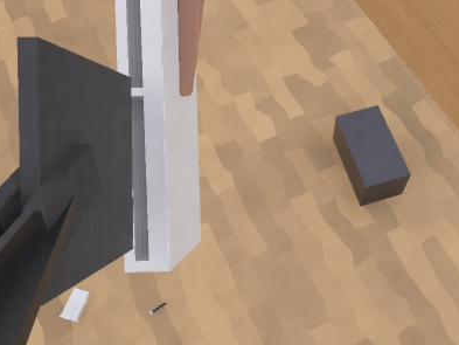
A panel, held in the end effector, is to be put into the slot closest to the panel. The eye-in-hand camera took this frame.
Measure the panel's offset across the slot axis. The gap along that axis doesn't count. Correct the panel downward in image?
Yes
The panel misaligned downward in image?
No
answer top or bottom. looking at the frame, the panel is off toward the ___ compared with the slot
top
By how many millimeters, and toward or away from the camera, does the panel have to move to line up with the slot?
1.6 mm toward the camera.
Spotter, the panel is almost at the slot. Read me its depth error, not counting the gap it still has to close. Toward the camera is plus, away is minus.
-1.6 mm
